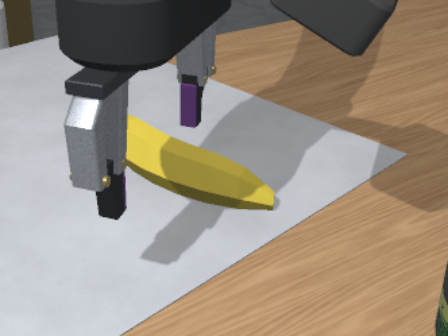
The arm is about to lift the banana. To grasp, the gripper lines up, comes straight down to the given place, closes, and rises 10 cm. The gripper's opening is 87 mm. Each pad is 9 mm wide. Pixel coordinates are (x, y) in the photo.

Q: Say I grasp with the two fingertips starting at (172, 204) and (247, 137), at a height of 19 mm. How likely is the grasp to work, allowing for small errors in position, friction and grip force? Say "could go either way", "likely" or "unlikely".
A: could go either way
